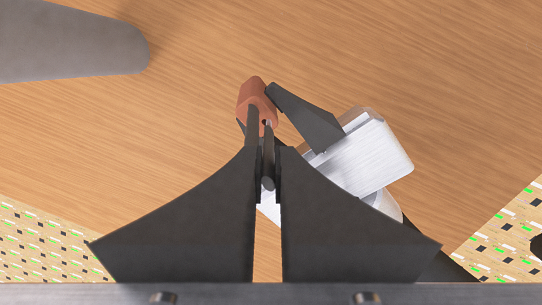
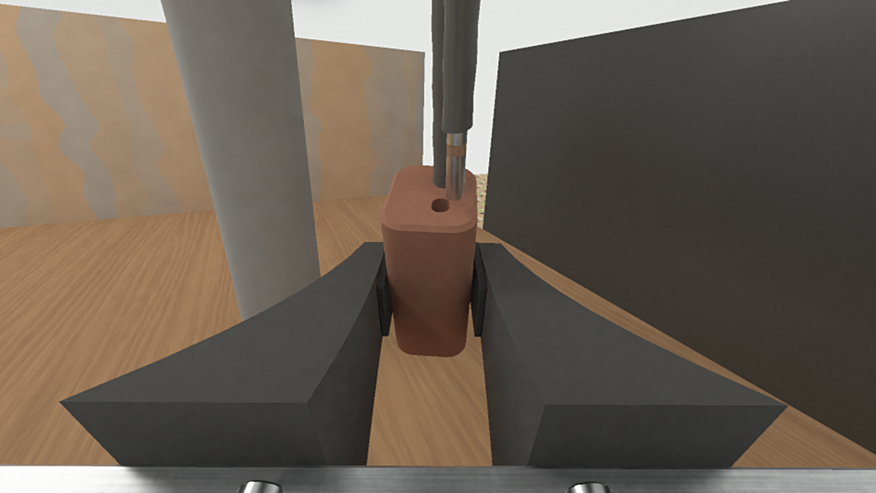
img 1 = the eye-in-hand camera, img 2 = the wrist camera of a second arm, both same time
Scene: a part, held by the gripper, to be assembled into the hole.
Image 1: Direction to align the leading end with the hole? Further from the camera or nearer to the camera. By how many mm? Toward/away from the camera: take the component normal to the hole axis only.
Further, 1 mm
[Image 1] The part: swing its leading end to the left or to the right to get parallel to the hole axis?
Left
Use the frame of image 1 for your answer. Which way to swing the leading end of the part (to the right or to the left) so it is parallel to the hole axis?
Left
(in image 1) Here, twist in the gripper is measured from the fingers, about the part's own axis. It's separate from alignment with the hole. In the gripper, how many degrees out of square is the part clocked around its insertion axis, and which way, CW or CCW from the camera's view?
23° CCW
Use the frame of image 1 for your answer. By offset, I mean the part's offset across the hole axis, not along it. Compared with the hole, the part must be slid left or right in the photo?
Left
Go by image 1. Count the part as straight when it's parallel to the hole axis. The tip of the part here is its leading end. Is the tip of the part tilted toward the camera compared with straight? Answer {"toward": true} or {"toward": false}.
{"toward": false}
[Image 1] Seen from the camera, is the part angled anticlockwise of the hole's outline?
No
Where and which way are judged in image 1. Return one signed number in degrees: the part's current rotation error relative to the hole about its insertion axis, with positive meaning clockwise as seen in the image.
14
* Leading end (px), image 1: [269, 122]
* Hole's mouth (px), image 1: [265, 122]
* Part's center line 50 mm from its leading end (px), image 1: [268, 168]
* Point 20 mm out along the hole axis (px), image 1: [265, 138]
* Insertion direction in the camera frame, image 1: [-0.05, -0.59, 0.81]
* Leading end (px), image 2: [454, 195]
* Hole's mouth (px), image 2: [440, 205]
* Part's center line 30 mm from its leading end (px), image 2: [461, 20]
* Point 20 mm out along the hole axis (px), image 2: [441, 108]
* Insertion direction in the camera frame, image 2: [0.00, 0.77, 0.64]
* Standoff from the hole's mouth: 3 mm
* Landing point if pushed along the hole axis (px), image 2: [454, 206]
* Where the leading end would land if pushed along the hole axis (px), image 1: [268, 120]
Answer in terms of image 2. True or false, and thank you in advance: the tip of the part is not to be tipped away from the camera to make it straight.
False
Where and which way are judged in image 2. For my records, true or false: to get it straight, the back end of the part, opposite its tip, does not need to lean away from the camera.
True
